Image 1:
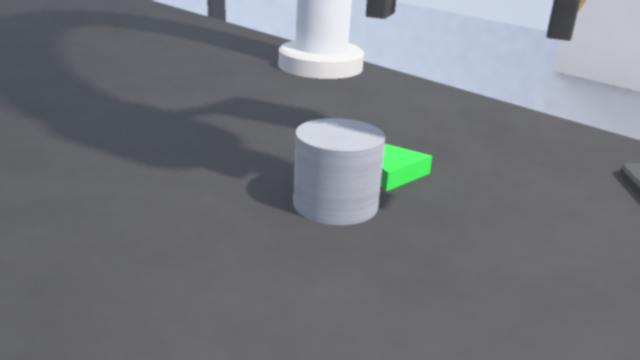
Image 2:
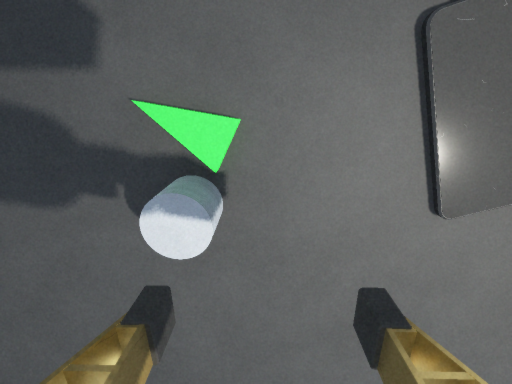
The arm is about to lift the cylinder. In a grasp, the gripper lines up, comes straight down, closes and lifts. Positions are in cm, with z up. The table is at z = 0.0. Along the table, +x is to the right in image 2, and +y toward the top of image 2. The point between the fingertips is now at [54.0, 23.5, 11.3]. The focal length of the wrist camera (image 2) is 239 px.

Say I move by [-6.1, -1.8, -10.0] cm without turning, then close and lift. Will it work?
Yes
